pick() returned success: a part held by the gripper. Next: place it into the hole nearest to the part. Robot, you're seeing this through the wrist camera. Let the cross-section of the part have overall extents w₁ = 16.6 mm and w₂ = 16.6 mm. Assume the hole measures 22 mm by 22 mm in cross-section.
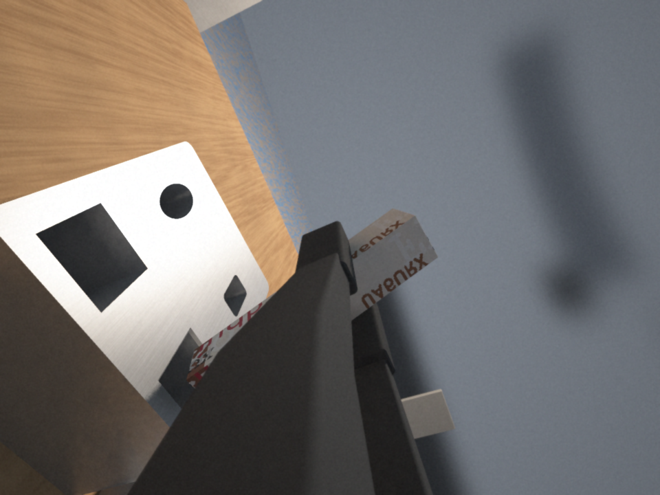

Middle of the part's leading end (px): (207, 381)
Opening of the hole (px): (195, 376)
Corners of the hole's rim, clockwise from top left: (190, 331), (222, 374), (200, 427), (161, 380)
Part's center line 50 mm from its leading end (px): (332, 290)
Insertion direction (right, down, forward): [-0.93, 0.33, 0.18]
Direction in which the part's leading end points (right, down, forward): [-0.81, 0.58, -0.05]
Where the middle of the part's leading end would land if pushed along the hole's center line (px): (192, 385)
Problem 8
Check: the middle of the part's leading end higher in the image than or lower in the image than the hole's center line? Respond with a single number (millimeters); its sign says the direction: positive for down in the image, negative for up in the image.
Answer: 2
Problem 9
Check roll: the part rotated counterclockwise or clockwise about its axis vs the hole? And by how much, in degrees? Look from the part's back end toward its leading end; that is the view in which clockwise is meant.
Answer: Clockwise, 3°
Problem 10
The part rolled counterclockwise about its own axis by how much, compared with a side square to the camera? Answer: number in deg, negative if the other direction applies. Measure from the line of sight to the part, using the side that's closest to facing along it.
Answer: 26
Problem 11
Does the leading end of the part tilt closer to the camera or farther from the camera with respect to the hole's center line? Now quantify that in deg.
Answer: Closer, 9°
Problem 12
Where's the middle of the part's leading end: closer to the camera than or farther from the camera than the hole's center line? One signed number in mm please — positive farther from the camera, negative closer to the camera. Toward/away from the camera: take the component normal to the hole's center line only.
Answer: -2
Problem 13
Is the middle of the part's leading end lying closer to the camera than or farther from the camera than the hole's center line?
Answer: Closer
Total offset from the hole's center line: 3 mm
